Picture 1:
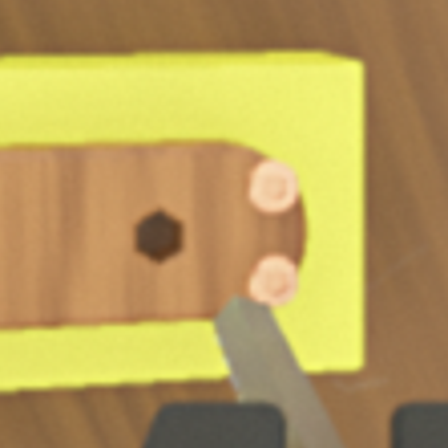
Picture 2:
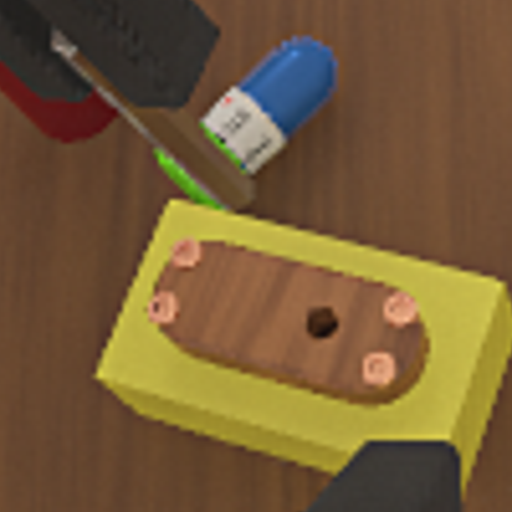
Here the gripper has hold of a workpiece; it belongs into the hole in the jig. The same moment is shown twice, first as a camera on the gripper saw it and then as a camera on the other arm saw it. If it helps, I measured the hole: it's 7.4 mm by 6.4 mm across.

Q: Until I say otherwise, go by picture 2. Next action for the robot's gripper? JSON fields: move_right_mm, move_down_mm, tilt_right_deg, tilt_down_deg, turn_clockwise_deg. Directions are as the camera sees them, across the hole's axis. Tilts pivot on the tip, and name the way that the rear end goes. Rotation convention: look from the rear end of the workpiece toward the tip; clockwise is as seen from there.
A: {"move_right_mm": 0.0, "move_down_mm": 0.0, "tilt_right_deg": 5, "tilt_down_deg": -5, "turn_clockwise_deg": 17}

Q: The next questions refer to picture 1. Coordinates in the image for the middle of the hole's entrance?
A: (160, 238)

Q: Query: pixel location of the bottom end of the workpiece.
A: (244, 326)

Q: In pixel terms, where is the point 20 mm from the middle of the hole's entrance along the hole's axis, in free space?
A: (184, 263)

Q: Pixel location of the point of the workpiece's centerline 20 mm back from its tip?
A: (274, 392)

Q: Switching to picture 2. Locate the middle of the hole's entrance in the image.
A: (321, 322)

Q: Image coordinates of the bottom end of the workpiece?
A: (236, 193)

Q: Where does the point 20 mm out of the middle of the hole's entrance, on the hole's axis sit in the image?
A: (295, 283)

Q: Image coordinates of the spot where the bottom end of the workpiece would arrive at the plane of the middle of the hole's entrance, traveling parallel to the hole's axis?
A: (321, 322)

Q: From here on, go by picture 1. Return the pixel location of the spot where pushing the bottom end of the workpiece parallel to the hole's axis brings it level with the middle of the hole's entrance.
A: (160, 238)

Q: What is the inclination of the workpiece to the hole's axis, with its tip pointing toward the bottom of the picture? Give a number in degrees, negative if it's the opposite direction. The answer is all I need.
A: -6

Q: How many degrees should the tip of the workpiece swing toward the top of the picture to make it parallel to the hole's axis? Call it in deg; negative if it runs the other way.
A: -6
